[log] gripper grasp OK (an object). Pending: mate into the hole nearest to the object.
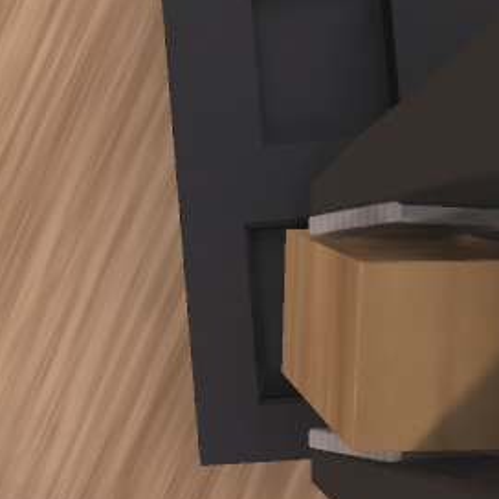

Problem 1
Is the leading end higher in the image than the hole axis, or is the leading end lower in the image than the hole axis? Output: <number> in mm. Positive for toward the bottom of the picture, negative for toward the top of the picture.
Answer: -1
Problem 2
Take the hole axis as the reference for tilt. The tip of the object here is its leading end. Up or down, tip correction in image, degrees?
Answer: Down 11°
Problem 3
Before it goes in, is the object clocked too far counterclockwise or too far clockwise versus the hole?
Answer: clockwise
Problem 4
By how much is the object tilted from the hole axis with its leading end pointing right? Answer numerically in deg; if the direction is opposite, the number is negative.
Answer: -6
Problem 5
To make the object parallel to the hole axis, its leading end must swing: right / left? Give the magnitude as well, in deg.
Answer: 6° right
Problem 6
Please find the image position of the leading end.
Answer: x=356, y=300
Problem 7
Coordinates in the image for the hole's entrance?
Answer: x=346, y=306
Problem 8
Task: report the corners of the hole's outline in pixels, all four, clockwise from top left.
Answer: x=249, y=227, x=430, y=210, x=445, y=387, x=264, y=399
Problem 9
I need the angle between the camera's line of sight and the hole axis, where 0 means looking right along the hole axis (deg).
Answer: 9
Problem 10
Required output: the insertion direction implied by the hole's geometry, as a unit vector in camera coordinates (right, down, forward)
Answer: [0.15, 0.00, 0.99]
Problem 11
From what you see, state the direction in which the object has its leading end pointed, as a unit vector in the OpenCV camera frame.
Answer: [0.04, -0.19, 0.98]
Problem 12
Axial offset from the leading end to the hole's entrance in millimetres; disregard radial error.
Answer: Can't tell exactly when looking along the axis: about 0 to 9 mm. A look from the side would settle it.
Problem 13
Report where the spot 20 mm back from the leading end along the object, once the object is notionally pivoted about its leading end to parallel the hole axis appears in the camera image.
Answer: x=387, y=295
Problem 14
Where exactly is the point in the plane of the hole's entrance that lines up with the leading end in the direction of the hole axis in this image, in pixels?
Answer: x=348, y=302
